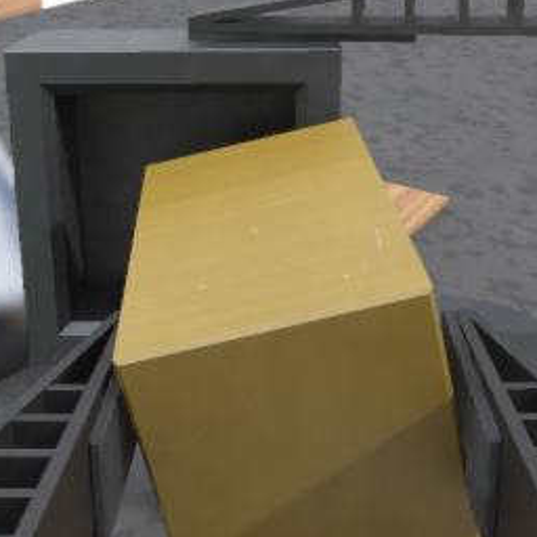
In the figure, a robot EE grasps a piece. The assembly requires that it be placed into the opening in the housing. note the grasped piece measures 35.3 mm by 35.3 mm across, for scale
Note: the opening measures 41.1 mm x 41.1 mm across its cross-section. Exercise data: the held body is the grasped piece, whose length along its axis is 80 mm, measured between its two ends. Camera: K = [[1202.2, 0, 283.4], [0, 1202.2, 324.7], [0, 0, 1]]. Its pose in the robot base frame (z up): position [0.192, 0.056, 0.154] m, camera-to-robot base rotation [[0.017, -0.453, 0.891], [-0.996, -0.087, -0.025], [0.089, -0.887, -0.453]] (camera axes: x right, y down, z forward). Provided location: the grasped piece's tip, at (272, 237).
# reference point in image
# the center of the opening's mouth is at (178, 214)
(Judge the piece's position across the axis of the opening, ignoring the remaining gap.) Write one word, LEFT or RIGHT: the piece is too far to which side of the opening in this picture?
RIGHT
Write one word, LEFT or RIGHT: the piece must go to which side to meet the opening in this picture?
LEFT
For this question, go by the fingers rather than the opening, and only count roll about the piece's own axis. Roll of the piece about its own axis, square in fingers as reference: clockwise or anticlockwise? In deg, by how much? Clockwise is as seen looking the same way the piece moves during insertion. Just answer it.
12 deg anticlockwise
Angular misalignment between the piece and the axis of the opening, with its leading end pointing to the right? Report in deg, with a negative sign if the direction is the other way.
-4
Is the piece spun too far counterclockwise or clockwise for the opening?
Counterclockwise
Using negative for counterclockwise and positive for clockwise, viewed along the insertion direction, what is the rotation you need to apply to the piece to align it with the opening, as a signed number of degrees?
+13°
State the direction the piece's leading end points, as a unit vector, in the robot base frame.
[0.99, 0.07, -0.08]
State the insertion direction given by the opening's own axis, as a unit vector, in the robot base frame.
[0.99, 0.00, -0.12]
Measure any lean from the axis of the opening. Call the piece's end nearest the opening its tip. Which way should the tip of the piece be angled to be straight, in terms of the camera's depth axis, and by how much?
Away from the camera, 2°
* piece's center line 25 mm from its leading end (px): (280, 289)
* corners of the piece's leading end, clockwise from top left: (150, 167), (348, 120), (387, 304), (201, 347)
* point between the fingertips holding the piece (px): (294, 352)
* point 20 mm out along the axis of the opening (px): (167, 246)
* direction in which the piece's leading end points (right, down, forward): [-0.06, -0.39, 0.92]
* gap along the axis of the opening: 2.1 mm
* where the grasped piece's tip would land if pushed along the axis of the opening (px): (272, 234)
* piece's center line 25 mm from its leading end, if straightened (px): (269, 282)
